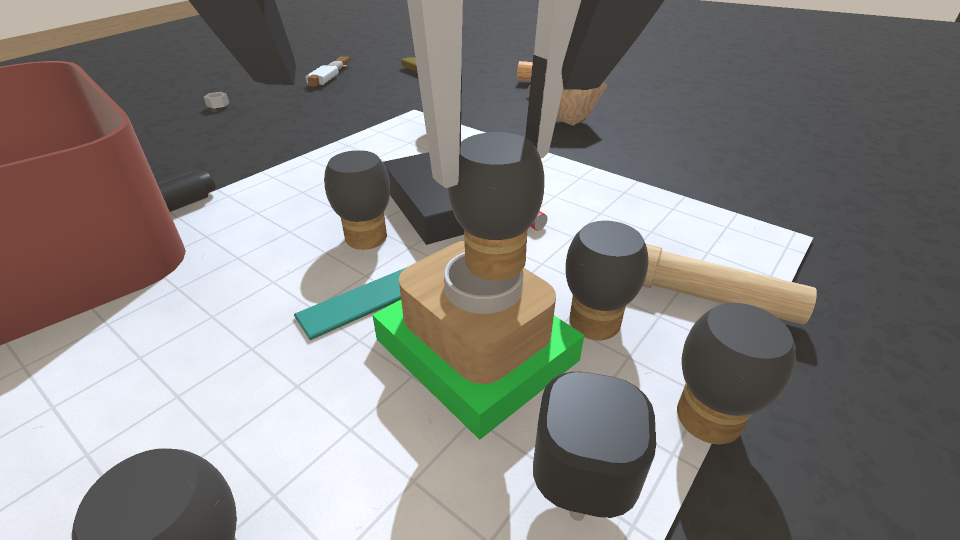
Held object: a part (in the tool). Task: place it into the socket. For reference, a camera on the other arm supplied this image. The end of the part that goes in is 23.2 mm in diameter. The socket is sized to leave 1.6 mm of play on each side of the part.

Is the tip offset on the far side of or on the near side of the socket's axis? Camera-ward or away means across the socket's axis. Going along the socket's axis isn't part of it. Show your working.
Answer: Tip at [495, 262], socket at [483, 271]
Gap along the axis ≈ 0.4 mm
Pushed straight in, it lands at [495, 263]
Its miss has a component of 8.4 px to the far side
Scale that way ≈ 1.61 px/mm
Offset = 8.4 / 1.61 = 5.2 mm
Answer: Far side
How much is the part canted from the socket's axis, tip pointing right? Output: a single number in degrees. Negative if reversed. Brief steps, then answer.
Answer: Tip at [495, 262]
30 mm back along its center line: [495, 193]
If it were straight, that would be at [497, 193]
The difference has a component of 1.4 px left
At about 2.88 px/mm, that's 1.4 / 2.88 = 0.5 mm
Its top leans asin(0.5 / 30) = 1° that way, so its tip points right
Answer: 1
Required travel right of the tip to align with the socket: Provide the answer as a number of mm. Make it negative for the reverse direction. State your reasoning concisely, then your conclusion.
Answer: Tip at [495, 262], socket at [483, 271]
Gap along the axis ≈ 0.4 mm
Pushed straight in, it lands at [495, 263]
Its miss has a component of 11.6 px right
Scale that way ≈ 2.63 px/mm
Offset = 11.6 / 2.63 = 4.4 mm
Answer: -4.4
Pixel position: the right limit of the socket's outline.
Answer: [518, 272]
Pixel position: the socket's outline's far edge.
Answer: [484, 251]
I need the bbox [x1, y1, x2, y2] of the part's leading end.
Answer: [466, 246, 524, 280]
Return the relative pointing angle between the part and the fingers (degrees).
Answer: 3 degrees
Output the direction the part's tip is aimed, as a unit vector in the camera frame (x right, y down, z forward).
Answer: [0.01, 0.79, 0.61]
